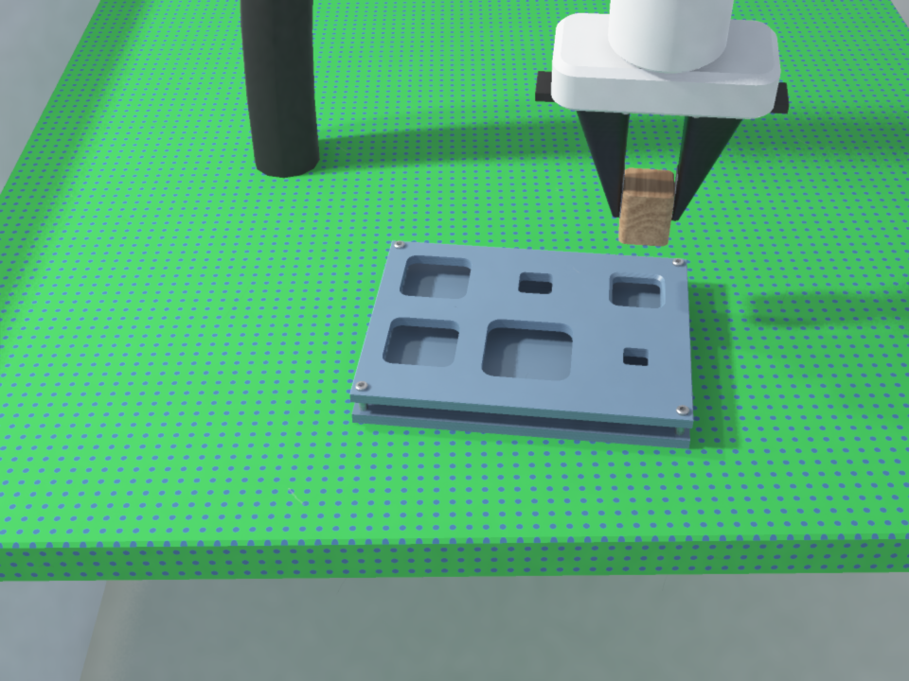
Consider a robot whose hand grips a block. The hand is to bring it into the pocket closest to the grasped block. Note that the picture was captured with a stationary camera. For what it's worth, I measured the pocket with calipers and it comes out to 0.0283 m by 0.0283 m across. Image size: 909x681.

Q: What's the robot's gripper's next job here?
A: It's lined up and straight, so slide it straight in.

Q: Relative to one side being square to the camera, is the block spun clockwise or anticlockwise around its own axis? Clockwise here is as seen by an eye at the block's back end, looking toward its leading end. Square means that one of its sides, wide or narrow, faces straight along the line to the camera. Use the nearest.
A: Anticlockwise

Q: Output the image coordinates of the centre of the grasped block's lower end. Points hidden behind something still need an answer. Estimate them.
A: (643, 231)

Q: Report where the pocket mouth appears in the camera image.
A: (637, 289)

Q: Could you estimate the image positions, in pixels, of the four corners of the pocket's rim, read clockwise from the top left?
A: (613, 273), (661, 276), (661, 306), (612, 303)

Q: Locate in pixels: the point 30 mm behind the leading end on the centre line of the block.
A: (648, 186)

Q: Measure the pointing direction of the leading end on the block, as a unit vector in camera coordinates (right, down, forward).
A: [0.01, 0.76, 0.65]

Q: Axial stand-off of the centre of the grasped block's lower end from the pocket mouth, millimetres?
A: 42 mm

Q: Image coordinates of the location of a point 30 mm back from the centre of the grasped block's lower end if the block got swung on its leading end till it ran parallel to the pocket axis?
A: (648, 186)

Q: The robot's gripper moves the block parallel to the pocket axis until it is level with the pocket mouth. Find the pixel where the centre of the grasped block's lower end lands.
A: (636, 290)
